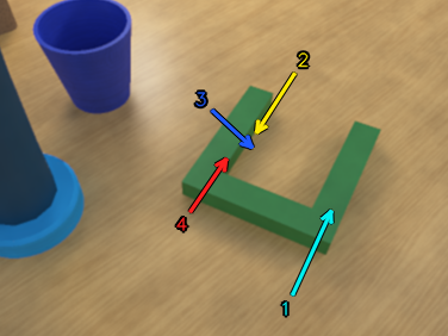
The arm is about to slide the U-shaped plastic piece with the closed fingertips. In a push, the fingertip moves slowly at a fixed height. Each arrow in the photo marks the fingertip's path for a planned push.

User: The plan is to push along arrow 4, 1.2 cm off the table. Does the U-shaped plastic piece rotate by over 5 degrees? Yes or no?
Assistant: Yes
